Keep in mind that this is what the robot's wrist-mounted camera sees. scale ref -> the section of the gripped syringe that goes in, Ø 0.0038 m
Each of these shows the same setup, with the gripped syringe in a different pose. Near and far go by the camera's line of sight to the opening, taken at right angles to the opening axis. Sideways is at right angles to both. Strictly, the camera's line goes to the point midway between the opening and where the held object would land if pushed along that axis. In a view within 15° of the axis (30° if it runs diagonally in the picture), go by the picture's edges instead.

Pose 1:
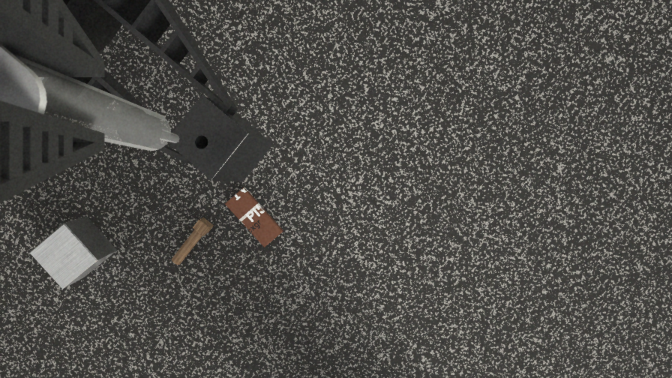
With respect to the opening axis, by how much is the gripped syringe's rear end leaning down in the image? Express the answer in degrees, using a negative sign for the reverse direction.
-1
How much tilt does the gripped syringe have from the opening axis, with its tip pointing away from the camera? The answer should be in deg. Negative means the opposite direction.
5
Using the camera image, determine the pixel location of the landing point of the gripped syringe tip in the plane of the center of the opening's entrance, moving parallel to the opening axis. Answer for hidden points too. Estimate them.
[186, 141]

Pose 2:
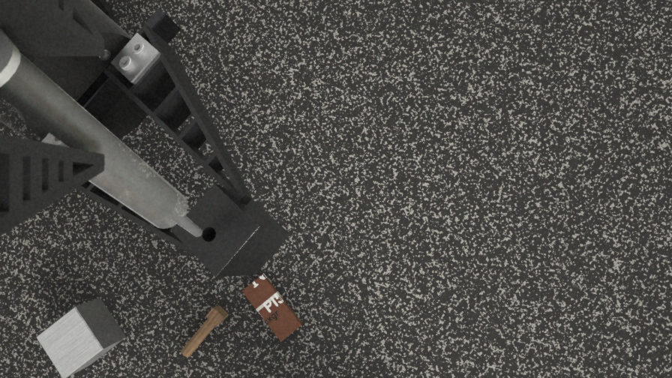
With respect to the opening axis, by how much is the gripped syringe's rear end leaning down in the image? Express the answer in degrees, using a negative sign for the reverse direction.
-17
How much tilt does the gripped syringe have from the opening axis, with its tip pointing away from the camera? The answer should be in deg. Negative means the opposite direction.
-4
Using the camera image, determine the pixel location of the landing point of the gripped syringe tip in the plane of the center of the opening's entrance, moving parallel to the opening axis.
[203, 233]

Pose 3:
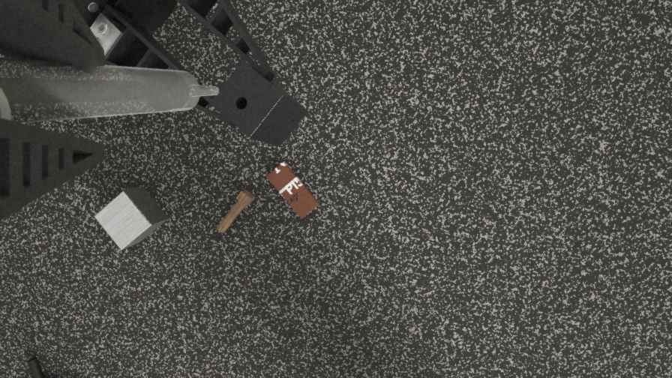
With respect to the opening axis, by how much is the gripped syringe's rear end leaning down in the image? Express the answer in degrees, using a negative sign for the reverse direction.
13
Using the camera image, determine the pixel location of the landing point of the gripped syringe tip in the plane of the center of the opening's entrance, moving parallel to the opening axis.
[247, 105]

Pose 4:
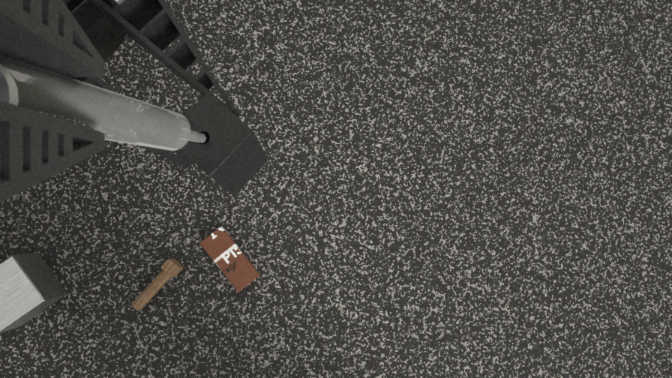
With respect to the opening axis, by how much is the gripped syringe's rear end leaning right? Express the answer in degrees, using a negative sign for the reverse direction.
-10
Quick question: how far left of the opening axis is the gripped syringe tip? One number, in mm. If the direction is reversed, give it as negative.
-0.7
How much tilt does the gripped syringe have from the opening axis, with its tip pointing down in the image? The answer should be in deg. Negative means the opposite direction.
-13
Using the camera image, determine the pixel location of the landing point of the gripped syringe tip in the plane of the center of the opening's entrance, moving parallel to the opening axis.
[204, 141]

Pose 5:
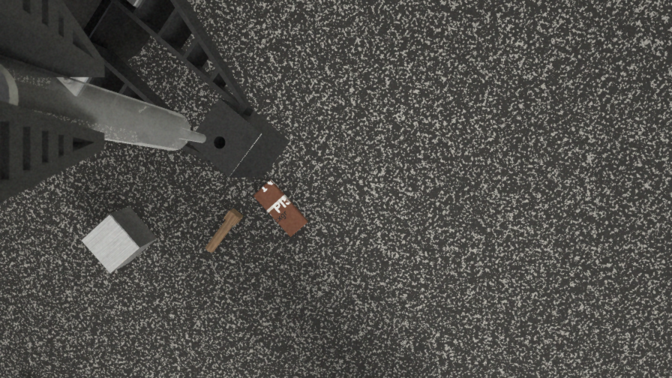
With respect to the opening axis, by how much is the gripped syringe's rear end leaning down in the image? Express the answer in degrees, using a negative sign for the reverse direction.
-2
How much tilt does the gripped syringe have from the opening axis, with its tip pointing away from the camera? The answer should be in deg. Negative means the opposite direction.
2
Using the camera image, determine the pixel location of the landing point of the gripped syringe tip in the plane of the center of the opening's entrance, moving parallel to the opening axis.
[228, 142]

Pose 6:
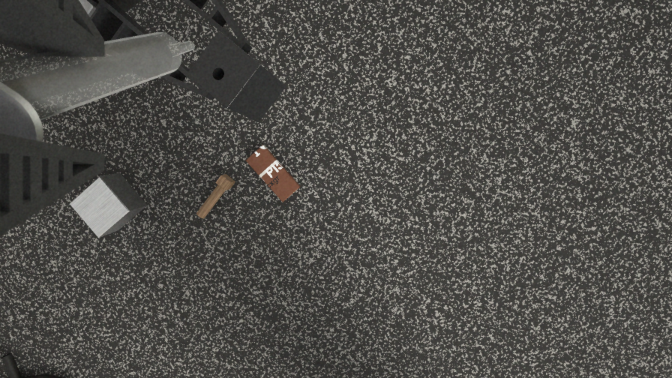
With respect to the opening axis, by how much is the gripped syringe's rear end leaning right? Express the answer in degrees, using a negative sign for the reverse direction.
1
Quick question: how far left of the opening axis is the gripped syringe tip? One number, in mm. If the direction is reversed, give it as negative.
-3.7
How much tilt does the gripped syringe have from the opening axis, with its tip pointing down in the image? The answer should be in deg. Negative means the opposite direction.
-26
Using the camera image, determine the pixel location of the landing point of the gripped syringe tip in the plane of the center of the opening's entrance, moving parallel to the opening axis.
[226, 69]

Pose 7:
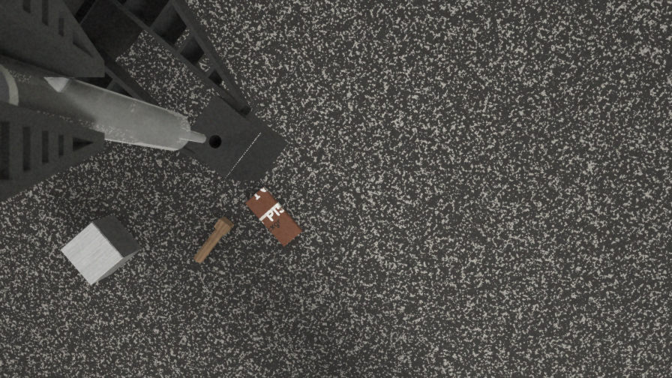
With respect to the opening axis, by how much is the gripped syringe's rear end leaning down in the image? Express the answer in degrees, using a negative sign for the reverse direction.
0
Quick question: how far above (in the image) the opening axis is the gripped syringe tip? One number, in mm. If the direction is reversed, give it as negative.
0.0
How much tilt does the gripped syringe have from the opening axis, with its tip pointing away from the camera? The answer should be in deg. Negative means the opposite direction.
0
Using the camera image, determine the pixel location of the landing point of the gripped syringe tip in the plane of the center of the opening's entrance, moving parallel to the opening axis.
[215, 141]
